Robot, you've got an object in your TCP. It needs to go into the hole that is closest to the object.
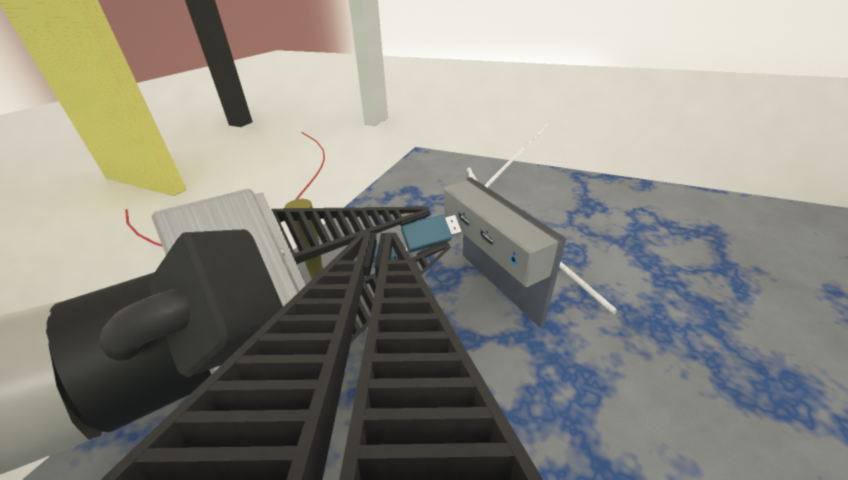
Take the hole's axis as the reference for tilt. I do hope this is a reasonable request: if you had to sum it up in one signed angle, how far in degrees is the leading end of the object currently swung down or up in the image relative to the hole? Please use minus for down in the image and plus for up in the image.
-3°

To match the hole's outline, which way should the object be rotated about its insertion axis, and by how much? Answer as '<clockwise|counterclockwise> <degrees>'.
counterclockwise 35

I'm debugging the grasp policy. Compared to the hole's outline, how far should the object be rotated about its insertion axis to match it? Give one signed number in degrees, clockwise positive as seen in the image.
-35°

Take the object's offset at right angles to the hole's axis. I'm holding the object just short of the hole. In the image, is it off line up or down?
down

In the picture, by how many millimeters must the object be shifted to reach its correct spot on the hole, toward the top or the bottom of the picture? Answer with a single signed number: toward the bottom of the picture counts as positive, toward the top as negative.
-1.9 mm

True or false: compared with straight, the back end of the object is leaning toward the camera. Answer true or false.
false

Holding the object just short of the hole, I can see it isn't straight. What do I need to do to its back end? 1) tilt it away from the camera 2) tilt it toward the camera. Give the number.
2
